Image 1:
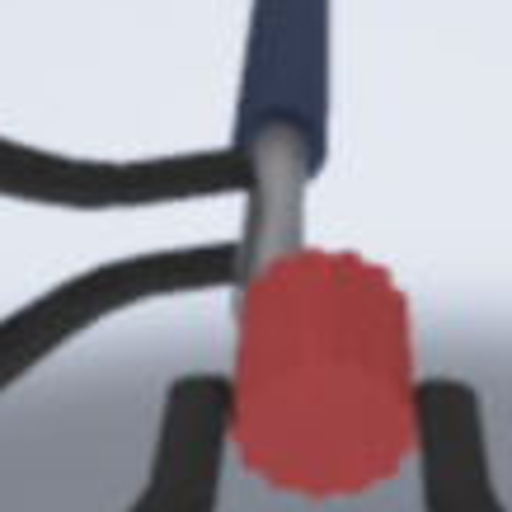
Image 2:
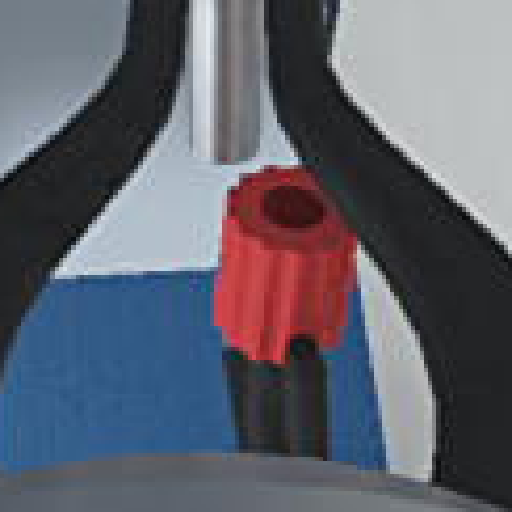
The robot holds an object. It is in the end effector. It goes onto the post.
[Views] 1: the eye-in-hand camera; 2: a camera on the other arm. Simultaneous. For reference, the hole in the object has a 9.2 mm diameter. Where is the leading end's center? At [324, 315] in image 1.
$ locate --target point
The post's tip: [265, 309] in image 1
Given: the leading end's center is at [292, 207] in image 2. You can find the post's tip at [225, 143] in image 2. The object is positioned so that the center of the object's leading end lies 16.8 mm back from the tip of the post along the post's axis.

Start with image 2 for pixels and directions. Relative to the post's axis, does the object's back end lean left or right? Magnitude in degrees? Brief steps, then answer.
Leading end at [292, 207]
10 mm back along its center line: [285, 265]
If it were straight, that would be at [290, 265]
The difference has a component of 5.4 px left
At about 7.16 px/mm, that's 5.4 / 7.16 = 0.8 mm
Its back end leans asin(0.8 / 10) = 5° that way, so its leading end points right
Answer: 5 degrees left
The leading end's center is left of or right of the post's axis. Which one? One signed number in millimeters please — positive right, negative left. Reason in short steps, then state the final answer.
Leading end at [292, 207], post at [225, 143]
Gap along the axis ≈ 16.8 mm
Pushed straight on, it lands at [297, 103]
Its miss has a component of 71.0 px right
Scale that way ≈ 7.86 px/mm
Offset = 71.0 / 7.86 = 9.0 mm
Answer: +9.0
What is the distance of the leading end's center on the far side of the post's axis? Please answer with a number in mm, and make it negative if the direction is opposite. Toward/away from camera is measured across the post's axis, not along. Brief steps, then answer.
Image 2: leading end at [292, 207], post at [225, 143]
Image 1: leading end at [324, 315], post at [265, 309]
Let g be the gap along the axis, d the offset away from image 2's camera, and s the offset to the right in image 2
s ≈ 9.0 mm
In image 2 it looks 8.4 mm out along the axis: 0.81 g - 0.59 d + 0.02 s = 8.4
In image 1 it looks 6.5 mm across the axis (right is positive): 0.97 d - 0.25 s = 6.5
Solving: g = 16.7 mm, d = 9.0 mm
Answer: +9.0
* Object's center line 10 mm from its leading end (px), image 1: [324, 374]
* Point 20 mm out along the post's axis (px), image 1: [257, 407]
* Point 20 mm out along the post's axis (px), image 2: [223, 270]
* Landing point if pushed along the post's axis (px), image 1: [326, 237]
